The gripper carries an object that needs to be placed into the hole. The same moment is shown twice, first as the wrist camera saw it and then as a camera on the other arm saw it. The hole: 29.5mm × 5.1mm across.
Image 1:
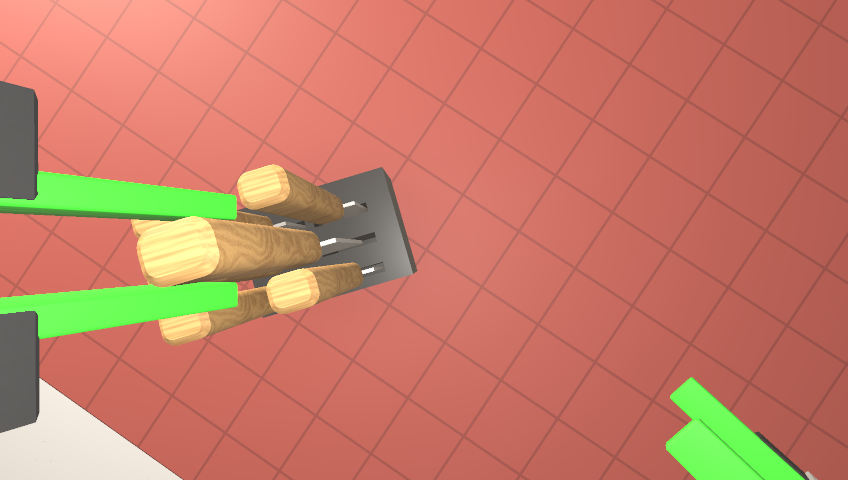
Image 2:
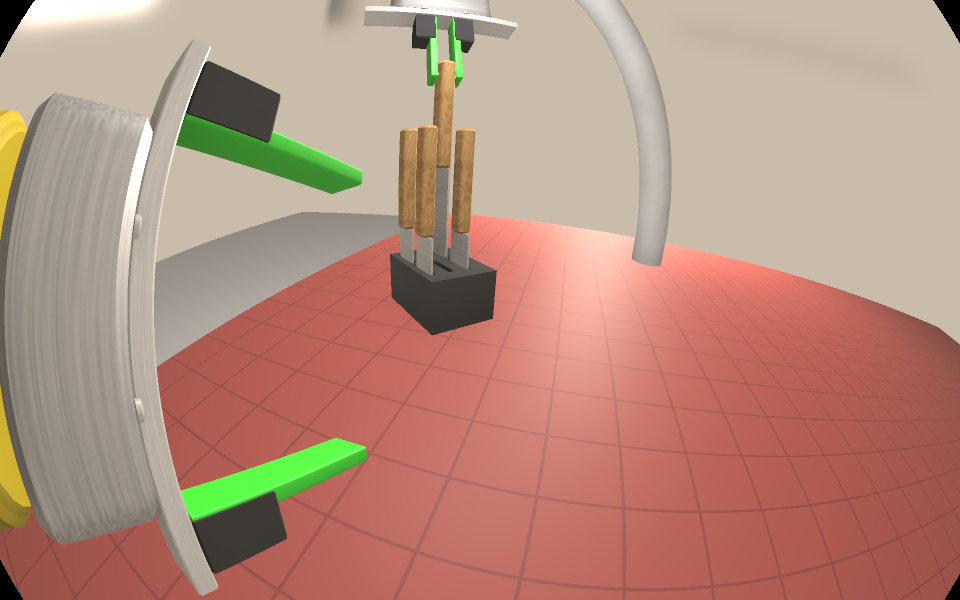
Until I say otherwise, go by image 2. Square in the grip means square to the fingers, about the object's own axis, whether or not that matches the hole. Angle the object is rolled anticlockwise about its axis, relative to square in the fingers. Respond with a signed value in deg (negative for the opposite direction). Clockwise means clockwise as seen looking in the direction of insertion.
15
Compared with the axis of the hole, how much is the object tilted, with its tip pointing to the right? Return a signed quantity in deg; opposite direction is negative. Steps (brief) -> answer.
Tip at x=438, y=251
50 mm back along its center line: x=440, y=189
If it were straight, that would be at x=440, y=189
The difference has a component of 0.4 px to the left
At about 1.31 px/mm, that's 0.4 / 1.31 = 0.3 mm
Its tail end leans asin(0.3 / 50) = 0° that way
=> 0
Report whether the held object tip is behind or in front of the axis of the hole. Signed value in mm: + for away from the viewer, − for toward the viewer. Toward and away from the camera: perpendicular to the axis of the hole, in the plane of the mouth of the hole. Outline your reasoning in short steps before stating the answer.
Tip at x=438, y=251, hole at x=442, y=266
Gap along the axis ≈ 11.7 mm
Pushed straight in, it lands at x=438, y=265
Its miss has a component of 0.6 px away from the viewer
Scale that way ≈ 0.39 px/mm
Offset = 0.6 / 0.39 = 1.5 mm
=> 1.5
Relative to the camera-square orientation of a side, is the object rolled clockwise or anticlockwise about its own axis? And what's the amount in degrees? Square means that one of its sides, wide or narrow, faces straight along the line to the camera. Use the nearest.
Anticlockwise, 29°
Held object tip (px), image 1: x=339, y=249
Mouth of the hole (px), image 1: x=348, y=244
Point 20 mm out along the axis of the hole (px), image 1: x=340, y=243
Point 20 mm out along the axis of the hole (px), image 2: x=442, y=242
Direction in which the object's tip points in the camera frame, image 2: [-0.06, 0.90, 0.43]
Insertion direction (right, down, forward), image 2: [-0.06, 0.90, 0.42]
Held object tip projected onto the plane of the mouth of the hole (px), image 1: x=344, y=249
